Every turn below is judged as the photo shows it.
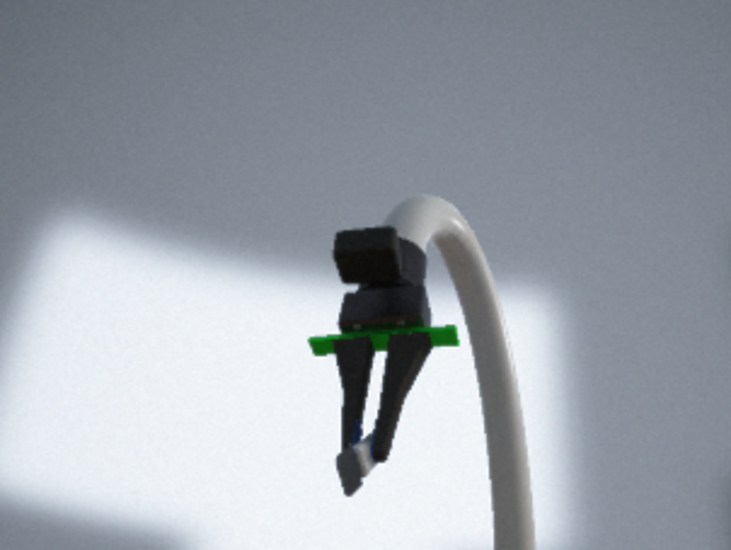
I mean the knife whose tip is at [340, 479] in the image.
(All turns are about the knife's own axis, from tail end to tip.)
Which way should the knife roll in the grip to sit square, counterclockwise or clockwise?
Clockwise
